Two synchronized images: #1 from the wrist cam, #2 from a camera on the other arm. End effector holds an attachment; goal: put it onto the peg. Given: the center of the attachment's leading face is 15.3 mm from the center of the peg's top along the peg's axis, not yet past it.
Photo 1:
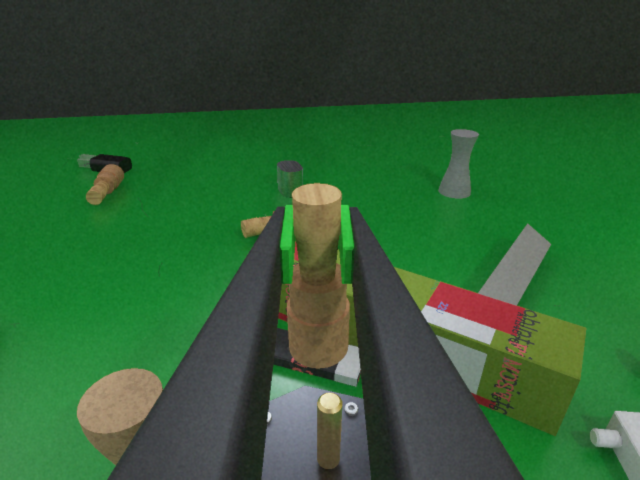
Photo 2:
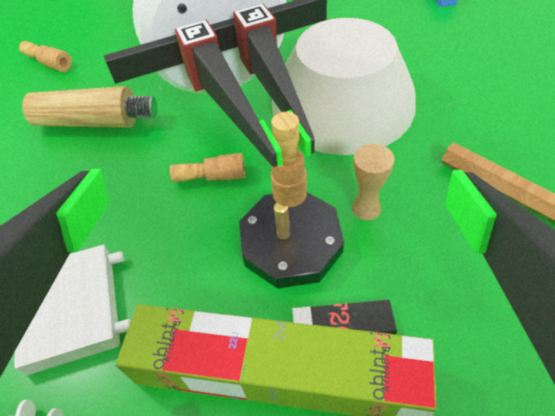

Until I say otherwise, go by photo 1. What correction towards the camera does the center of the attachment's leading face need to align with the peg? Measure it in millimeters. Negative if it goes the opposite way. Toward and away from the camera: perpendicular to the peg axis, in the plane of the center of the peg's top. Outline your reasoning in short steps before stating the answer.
Photo 1: leading end at (318, 346), peg at (329, 400)
Photo 2: leading end at (289, 194), peg at (280, 205)
Let g be the gap along the axis, d the offset away from photo 1's camera, and s the offset to the right in photo 1
s ≈ -3.4 mm
In photo 1 it looks 14.2 mm out along the axis: 0.64 g + 0.77 d + 0.02 s = 14.2
In photo 2 it looks 5.3 mm out along the axis: 0.6 g - 0.77 d - 0.23 s = 5.3
Solving: g = 15.1 mm, d = 5.9 mm
Answer: 5.9
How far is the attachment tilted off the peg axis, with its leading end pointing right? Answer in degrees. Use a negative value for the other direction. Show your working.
Leading end at (318, 346)
30 mm back along its center line: (317, 257)
If it were straight, that would be at (319, 256)
The difference has a component of 1.7 px left
At about 4.07 px/mm, that's 1.7 / 4.07 = 0.4 mm
Its top leans asin(0.4 / 30) = 1° that way, so its leading end points right
Answer: 1
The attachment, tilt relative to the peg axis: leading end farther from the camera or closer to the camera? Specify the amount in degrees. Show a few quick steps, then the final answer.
Leading end at (318, 346)
30 mm back along its center line: (317, 257)
If it were straight, that would be at (319, 256)
The difference has a component of 1.5 px closer to the camera
At about 2.19 px/mm, that's 1.5 / 2.19 = 0.7 mm
Its top leans asin(0.7 / 30) = 1° that way, so its leading end points farther from the camera
Answer: Farther, 1°
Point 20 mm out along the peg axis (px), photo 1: (331, 349)
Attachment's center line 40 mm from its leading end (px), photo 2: (286, 133)
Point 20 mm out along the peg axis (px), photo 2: (278, 181)
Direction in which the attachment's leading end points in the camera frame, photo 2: [0.06, 0.61, 0.79]
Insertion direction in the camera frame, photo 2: [0.06, 0.59, 0.80]
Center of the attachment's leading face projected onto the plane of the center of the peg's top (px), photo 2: (291, 212)
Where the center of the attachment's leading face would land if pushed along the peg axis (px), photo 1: (318, 384)
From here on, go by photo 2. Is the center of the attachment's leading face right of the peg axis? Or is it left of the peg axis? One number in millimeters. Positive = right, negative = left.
5.1
